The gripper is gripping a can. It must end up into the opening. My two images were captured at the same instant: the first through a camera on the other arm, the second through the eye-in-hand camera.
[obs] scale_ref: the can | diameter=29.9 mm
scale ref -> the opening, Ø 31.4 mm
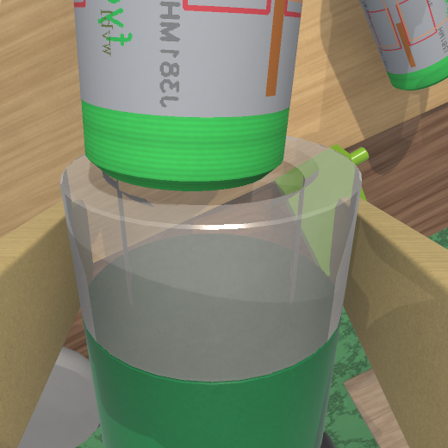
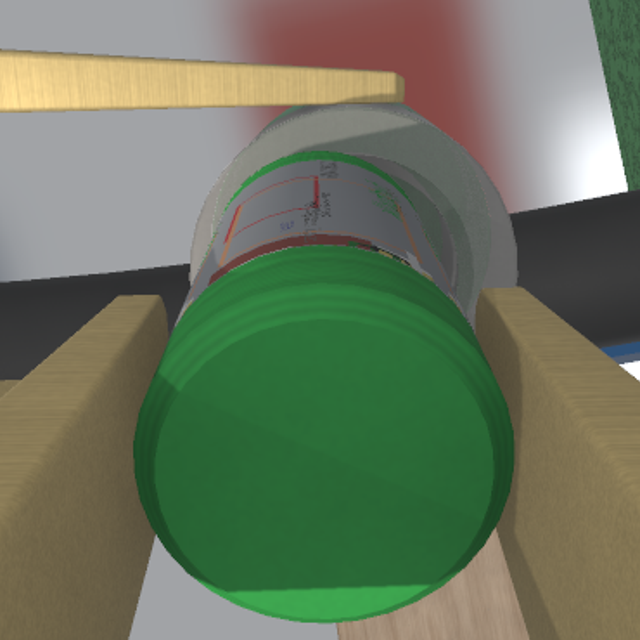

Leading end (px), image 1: (184, 162)
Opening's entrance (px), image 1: (210, 164)
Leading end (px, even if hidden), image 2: (320, 254)
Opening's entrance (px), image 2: (353, 278)
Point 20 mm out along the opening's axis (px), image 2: (355, 315)
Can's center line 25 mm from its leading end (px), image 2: (321, 310)
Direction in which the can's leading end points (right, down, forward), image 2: [-0.01, -0.38, 0.93]
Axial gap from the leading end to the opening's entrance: 2 mm
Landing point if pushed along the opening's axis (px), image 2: (320, 251)
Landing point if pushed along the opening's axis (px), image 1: (185, 173)
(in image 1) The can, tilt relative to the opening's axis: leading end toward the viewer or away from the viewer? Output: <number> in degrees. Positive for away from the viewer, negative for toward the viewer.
-1
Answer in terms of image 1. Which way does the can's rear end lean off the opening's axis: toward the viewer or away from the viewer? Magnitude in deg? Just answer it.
1° away
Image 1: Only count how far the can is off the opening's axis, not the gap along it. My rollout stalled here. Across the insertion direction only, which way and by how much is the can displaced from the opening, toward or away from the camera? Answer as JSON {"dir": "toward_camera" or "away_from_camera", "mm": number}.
{"dir": "toward_camera", "mm": 5}
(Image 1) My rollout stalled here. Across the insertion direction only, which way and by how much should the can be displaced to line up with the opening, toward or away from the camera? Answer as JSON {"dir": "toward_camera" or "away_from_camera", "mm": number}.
{"dir": "away_from_camera", "mm": 5}
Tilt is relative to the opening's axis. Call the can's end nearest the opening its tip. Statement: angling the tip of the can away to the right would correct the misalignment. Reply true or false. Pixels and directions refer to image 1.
true
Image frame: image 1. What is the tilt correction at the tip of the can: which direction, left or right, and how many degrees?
Right, 3°
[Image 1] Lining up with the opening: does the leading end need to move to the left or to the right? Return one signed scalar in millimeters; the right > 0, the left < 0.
4
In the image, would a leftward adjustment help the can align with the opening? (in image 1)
No
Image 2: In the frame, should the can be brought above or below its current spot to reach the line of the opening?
Below
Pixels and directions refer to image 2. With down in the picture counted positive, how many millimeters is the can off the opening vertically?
-4 mm
